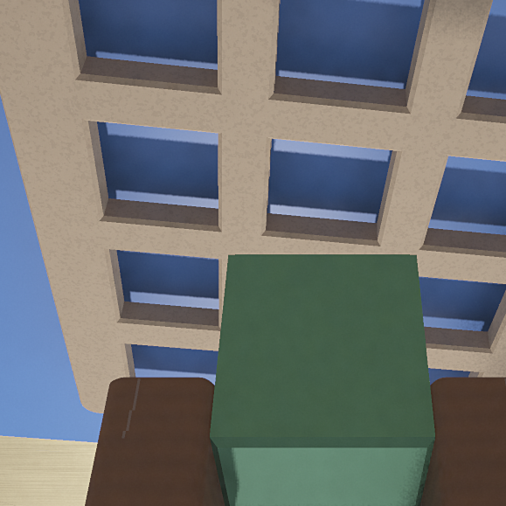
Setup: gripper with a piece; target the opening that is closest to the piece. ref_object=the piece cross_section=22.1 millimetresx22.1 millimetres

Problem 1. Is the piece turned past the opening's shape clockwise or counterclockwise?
counterclockwise
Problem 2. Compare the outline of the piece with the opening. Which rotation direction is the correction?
Clockwise
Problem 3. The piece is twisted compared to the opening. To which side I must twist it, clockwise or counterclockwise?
Clockwise
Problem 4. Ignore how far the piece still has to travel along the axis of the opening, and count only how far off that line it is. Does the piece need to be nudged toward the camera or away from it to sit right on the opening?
Toward it
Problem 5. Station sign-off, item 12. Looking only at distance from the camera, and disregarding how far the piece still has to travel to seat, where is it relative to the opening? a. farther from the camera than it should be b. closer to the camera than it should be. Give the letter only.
a
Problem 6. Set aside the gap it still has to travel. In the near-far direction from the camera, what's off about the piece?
It's too far from the camera.
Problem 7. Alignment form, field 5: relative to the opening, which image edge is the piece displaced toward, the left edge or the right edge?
Left edge
